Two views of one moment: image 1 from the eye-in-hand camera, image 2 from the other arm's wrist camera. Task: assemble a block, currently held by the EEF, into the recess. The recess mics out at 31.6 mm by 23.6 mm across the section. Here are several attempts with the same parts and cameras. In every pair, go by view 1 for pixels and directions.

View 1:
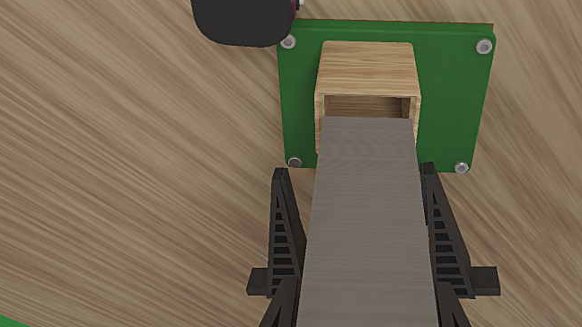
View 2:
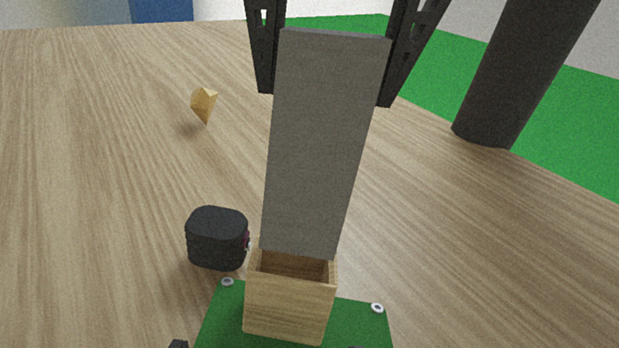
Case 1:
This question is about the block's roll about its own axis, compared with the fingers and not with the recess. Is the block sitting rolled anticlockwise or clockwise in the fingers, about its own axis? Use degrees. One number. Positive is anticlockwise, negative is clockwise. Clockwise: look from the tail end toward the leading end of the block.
0
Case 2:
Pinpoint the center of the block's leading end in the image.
(366, 142)
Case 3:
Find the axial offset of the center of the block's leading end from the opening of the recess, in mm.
10.3

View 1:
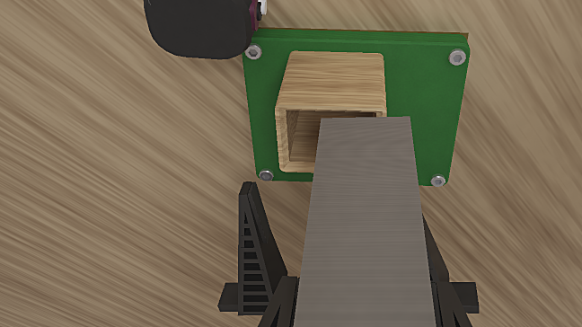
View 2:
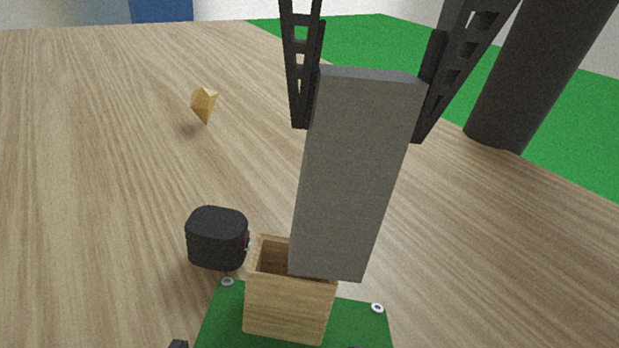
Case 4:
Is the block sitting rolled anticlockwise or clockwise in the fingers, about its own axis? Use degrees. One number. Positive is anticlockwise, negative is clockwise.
3
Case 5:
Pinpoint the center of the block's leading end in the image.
(366, 142)
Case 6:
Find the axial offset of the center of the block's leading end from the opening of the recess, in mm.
0.1
